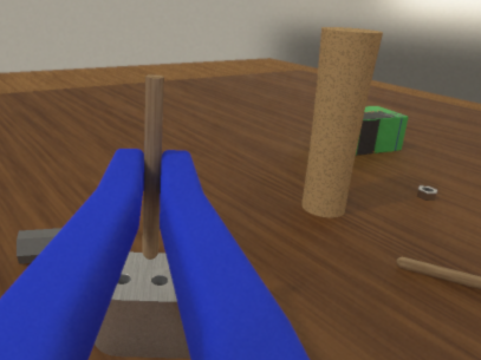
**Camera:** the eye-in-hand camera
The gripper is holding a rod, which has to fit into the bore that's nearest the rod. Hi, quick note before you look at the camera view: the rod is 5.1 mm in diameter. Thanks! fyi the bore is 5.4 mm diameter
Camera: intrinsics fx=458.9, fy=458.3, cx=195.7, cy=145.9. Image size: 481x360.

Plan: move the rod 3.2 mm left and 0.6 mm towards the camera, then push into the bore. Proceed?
No. That move goes the wrong way. Shift the rod 3.2 mm right and 0.6 mm towards the camera. Then push it straight in.
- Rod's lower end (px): [150, 258]
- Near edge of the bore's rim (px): [159, 285]
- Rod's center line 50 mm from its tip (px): [154, 104]
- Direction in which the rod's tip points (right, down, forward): [-0.05, 0.94, 0.33]
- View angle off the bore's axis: 54°
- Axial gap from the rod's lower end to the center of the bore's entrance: 7.7 mm
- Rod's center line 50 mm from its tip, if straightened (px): [154, 104]
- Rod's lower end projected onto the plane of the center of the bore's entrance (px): [149, 278]
